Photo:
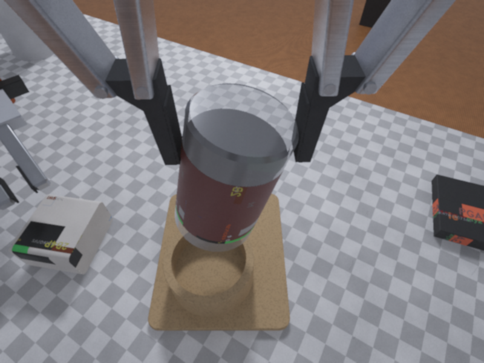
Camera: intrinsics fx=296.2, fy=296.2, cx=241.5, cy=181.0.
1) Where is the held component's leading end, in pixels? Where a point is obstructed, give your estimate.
[214, 216]
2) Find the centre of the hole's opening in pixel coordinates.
[208, 257]
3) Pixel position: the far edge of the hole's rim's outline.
[203, 225]
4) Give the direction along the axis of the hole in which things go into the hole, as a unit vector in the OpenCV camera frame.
[0.00, 0.62, 0.78]
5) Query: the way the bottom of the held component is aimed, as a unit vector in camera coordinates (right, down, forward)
[-0.22, 0.61, 0.76]
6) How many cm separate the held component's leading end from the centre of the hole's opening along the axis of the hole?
3.22 cm
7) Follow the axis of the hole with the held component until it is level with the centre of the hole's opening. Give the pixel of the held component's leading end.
[218, 239]
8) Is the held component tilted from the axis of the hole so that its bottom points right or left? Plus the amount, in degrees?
12.8° left
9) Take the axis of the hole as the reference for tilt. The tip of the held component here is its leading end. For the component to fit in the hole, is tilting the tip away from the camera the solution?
No
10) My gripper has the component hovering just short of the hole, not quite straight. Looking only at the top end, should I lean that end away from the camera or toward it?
Away from the camera.
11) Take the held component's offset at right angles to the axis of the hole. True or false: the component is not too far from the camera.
False
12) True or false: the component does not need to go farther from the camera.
True
